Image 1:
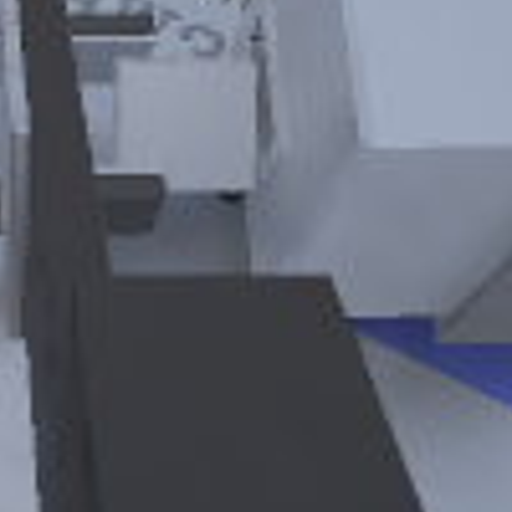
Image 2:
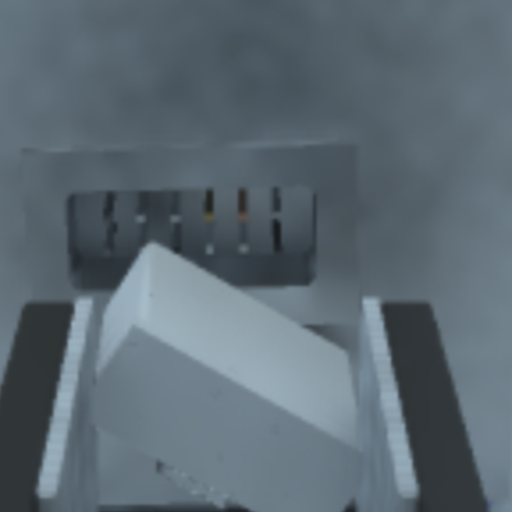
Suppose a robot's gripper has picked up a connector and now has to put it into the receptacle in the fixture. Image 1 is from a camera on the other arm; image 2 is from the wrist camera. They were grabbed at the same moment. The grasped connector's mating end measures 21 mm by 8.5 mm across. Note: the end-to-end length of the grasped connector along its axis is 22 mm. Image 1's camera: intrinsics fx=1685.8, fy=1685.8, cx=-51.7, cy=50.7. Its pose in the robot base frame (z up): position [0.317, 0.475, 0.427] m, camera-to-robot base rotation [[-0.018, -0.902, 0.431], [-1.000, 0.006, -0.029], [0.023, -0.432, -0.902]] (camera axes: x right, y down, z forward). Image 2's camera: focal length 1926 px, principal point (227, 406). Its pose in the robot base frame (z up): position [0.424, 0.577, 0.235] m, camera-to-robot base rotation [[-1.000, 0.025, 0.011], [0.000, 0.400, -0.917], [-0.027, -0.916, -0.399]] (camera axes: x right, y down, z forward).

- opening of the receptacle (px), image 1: (261, 85)
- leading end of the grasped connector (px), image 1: (251, 123)
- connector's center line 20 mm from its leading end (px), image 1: (130, 125)
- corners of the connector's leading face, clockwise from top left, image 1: (247, 56), (258, 63), (256, 191), (245, 180)
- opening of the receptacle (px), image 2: (192, 239)
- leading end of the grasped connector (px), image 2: (226, 334)
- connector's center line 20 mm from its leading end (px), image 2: (227, 427)
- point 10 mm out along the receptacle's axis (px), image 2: (190, 278)
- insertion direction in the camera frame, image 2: [0.00, -0.40, 0.92]
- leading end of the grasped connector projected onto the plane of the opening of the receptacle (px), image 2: (226, 333)
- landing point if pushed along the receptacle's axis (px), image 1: (252, 123)

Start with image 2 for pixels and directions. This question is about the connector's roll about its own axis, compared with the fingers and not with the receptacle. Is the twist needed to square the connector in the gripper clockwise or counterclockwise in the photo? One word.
counterclockwise

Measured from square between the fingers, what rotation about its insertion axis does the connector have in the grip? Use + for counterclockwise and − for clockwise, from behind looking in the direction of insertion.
-32°

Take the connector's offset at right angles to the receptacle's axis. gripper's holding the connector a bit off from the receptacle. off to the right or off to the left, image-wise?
to the right

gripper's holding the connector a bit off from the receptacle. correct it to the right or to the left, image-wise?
to the left

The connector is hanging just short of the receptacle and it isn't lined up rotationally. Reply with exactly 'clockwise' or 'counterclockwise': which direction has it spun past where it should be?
clockwise

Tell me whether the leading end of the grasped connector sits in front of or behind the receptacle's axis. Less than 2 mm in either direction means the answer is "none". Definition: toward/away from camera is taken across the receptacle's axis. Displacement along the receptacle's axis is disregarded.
behind

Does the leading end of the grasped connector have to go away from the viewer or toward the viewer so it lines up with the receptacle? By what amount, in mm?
toward, 8.8 mm
